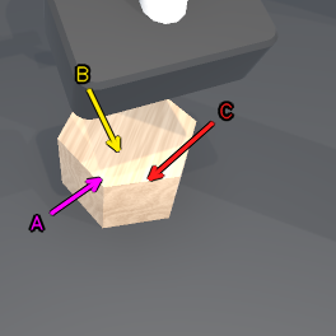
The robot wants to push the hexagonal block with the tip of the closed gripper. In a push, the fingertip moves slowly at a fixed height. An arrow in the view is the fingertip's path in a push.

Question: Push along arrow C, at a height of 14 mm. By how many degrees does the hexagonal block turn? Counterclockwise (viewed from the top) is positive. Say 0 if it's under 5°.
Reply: -31
